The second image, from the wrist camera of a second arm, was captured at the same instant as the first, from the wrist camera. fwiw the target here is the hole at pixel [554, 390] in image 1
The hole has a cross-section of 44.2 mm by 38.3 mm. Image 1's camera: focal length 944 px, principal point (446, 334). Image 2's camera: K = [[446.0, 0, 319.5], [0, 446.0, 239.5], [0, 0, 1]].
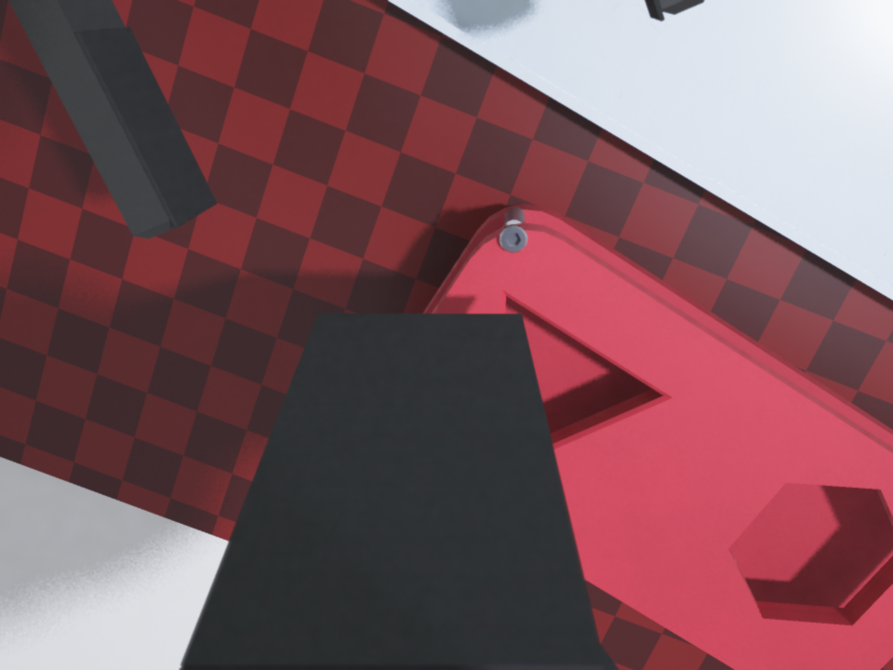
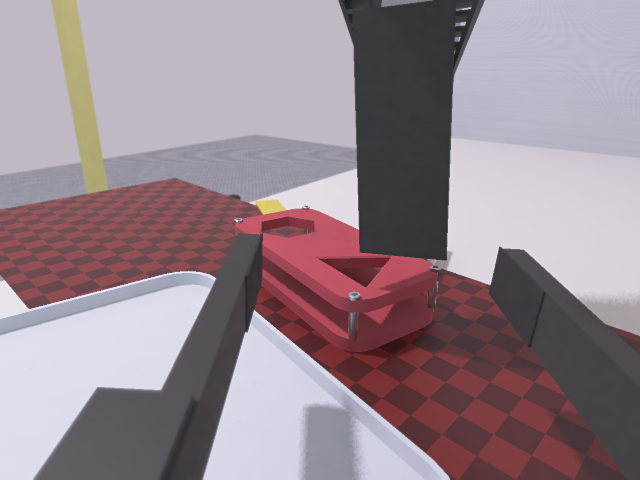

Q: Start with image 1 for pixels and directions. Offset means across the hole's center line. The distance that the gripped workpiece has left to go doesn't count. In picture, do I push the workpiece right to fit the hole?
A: Yes
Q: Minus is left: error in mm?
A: -30.4 mm
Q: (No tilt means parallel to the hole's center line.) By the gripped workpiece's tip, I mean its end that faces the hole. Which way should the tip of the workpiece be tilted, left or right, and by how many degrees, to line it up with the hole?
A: Right, 5 degrees
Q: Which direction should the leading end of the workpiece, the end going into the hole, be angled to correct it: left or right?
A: right
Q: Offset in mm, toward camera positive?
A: 9.9 mm
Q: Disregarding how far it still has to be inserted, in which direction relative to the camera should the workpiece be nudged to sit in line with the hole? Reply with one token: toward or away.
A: away
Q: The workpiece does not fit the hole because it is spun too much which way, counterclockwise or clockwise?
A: counterclockwise
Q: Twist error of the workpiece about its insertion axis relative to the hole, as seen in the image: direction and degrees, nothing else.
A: counterclockwise 32°
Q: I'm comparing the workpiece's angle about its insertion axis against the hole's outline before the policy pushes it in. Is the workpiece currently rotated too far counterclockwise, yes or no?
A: Yes.
